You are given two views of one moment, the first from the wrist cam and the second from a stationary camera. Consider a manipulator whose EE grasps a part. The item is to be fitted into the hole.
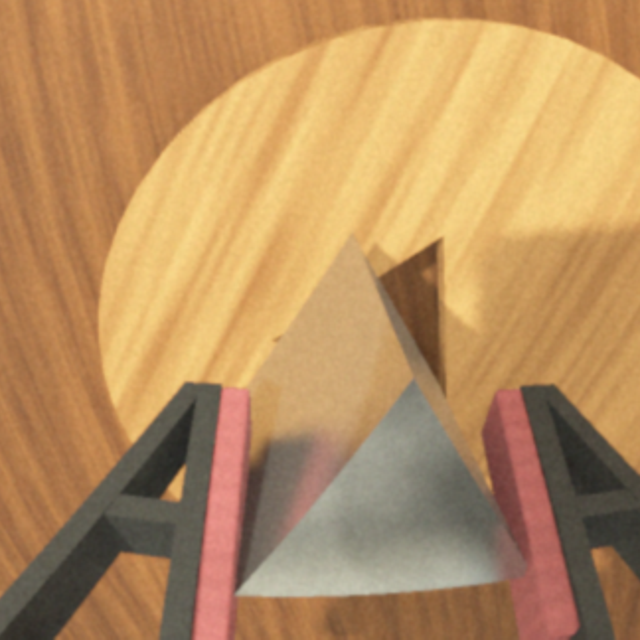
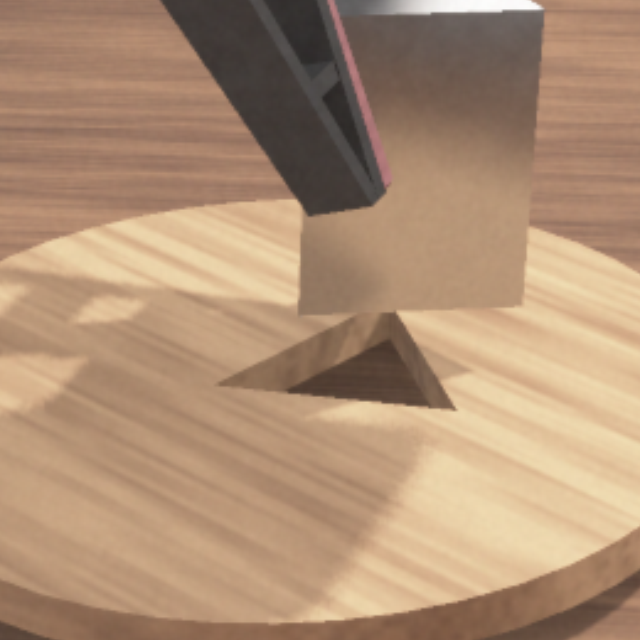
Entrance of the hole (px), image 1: (388, 331)
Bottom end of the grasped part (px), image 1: (346, 340)
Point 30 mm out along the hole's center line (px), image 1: (425, 496)
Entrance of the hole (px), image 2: (352, 363)
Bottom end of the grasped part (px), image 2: (400, 277)
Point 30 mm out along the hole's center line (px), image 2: (342, 89)
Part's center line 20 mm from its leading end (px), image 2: (409, 101)
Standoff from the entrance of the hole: 7 mm
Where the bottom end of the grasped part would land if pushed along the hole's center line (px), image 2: (402, 343)
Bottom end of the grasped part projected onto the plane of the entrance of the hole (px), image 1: (343, 309)
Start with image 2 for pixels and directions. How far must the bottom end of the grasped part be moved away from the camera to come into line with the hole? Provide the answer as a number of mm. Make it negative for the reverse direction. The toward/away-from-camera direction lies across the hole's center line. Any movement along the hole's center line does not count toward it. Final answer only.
-4
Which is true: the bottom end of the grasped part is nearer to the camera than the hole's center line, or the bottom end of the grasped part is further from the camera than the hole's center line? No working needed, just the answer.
Further
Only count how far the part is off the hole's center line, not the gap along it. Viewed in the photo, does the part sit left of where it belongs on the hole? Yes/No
No
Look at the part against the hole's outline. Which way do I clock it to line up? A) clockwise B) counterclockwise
A
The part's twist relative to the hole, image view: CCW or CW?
CCW
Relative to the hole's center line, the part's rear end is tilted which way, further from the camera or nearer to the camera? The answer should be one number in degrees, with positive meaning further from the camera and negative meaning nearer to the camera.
-4
